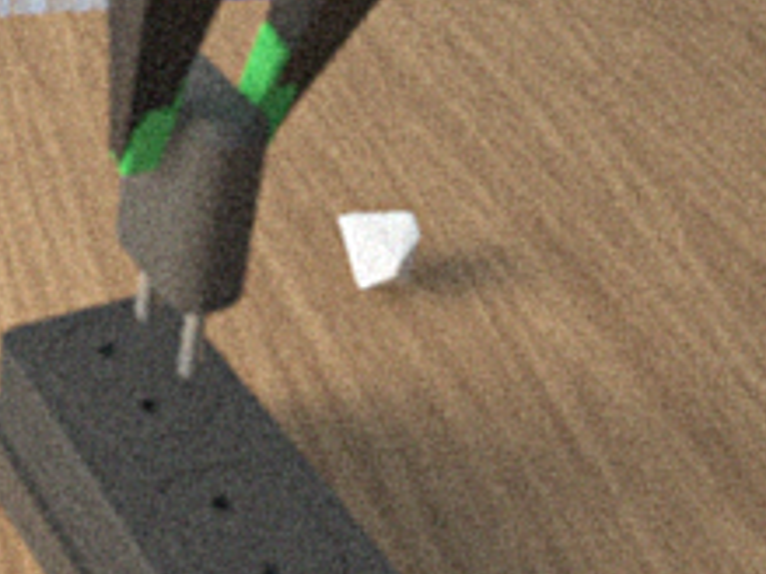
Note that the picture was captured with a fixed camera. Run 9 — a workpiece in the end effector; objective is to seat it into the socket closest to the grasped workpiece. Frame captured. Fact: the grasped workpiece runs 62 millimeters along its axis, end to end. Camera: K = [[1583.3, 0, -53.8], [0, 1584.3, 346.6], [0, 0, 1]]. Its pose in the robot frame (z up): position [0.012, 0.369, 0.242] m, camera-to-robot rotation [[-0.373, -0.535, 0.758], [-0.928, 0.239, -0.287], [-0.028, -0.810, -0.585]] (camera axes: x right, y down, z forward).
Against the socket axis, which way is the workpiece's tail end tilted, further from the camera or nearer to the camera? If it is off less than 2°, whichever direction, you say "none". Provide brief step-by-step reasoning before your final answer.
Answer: If it were straight, the workpiece would be seen about 50° from end-on
It's seen about 50° from end-on
Its tail end leans 50 - 50 = 0°
So: none

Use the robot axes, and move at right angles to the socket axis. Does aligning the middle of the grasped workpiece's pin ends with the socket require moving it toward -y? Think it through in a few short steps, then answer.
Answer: Move to the right ≈ -6.6 mm, along [-0.53, -0.85, -0.05]
Move further from the camera ≈ -0.9 mm, along [0.84, -0.53, 0.08]
y: -6.6 × -0.85 + -0.9 × -0.53 = 6.1 mm
So: No

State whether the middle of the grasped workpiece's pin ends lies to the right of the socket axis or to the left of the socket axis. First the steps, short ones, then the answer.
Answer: Leading end at (167, 343), socket at (130, 377)
Gap along the axis ≈ 9.6 mm
Pushed straight in, it lands at (162, 378)
Its miss has a component of 31.7 px to the right
Scale that way ≈ 4.77 px/mm
Offset = 31.7 / 4.77 = 6.6 mm
So: Right

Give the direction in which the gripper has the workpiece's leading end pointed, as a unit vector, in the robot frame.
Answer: [0.10, 0.00, -1.00]

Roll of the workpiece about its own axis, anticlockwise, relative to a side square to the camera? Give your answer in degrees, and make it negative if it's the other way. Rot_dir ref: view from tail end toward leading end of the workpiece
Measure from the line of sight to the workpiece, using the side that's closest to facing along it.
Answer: 33

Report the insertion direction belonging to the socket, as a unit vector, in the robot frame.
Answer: [0.10, 0.00, -1.00]

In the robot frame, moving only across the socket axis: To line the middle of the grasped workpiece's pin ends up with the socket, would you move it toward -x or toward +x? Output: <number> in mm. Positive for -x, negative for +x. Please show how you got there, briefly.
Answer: Move to the right ≈ -6.6 mm, along [-0.53, -0.85, -0.05]
Move further from the camera ≈ -0.9 mm, along [0.84, -0.53, 0.08]
x: -6.6 × -0.53 + -0.9 × 0.84 = 2.7 mm
So: -2.7

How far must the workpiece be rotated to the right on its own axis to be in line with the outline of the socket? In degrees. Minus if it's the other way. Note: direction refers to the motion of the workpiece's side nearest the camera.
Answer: 0

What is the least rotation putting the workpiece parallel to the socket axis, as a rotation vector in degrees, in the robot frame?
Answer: [0, 0, 0]
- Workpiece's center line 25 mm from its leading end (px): (179, 247)
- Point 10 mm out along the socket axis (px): (135, 341)
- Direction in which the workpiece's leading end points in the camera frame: [-0.01, 0.75, 0.66]
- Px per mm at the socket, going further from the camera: 3.1
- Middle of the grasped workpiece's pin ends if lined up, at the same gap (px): (134, 342)
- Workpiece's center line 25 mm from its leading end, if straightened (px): (179, 247)
